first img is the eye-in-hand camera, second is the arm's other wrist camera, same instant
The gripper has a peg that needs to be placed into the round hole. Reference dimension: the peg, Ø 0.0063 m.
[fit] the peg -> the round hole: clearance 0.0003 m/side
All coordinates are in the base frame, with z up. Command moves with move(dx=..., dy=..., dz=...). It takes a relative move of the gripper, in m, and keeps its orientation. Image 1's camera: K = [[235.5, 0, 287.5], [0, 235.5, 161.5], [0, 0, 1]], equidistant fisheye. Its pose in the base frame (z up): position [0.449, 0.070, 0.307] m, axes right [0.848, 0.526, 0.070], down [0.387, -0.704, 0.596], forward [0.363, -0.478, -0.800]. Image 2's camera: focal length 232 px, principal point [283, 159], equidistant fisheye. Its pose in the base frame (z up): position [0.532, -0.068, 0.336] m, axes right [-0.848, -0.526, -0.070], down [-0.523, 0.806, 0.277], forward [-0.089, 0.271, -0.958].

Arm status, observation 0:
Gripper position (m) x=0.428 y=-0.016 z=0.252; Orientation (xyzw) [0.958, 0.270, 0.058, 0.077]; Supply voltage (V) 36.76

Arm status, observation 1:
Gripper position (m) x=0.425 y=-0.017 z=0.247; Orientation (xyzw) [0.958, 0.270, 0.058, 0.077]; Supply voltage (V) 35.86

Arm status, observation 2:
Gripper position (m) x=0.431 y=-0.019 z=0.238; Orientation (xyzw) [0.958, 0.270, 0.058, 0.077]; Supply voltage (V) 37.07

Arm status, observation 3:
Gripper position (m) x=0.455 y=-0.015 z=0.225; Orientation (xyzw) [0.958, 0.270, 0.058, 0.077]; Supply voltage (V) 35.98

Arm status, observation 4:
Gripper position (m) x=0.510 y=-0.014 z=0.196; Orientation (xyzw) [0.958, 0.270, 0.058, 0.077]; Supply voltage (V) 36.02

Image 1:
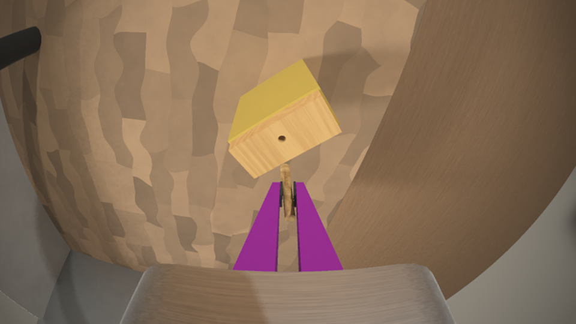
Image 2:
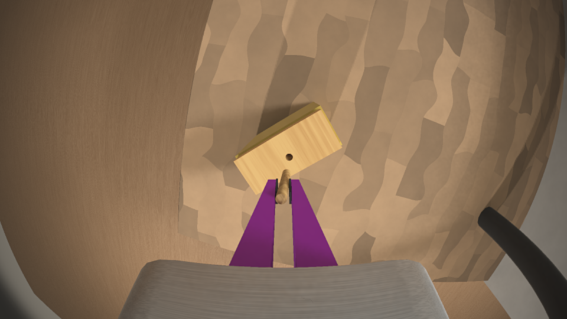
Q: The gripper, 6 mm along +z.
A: move(dx=0.000, dy=0.000, dz=0.006)

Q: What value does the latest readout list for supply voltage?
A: 36.02 V

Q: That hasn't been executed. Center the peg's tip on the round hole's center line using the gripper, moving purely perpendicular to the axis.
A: move(dx=0.001, dy=-0.001, dz=0.000)
